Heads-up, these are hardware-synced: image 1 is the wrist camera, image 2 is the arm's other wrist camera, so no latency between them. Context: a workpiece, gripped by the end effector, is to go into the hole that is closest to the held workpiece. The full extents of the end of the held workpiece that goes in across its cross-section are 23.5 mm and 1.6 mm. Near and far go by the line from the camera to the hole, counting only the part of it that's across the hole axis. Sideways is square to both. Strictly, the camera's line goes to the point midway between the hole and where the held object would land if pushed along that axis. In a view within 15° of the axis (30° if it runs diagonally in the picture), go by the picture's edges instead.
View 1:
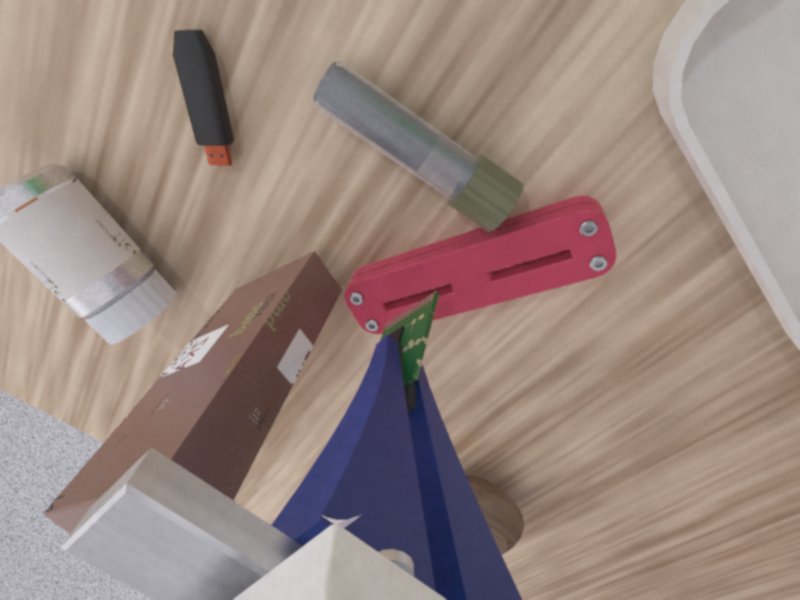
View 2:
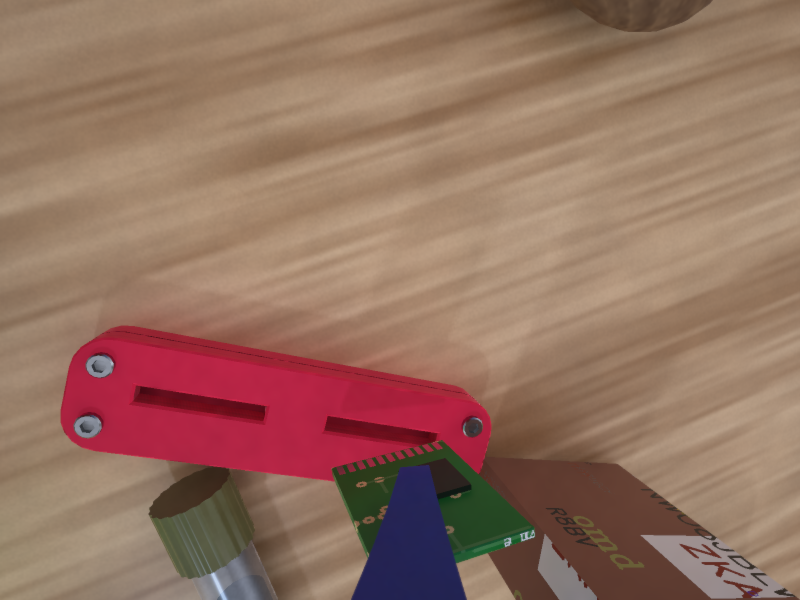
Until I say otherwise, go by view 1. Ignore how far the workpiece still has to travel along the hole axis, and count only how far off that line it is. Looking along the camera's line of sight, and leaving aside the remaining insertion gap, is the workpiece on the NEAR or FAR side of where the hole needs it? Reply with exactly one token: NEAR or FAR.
NEAR
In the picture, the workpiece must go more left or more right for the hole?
More right
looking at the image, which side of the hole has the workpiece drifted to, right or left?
left
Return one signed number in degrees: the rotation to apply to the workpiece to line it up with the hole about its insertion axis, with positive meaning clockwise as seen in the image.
21
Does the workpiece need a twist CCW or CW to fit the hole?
It needs a 21° twist CW.
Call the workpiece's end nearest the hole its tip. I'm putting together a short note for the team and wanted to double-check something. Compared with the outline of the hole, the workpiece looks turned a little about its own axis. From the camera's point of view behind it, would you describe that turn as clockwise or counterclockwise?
Counterclockwise
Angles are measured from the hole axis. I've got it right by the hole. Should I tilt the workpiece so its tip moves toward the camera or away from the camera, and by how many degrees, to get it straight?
Tip away from the camera, 6°
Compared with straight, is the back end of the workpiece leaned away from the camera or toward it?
Away from the camera
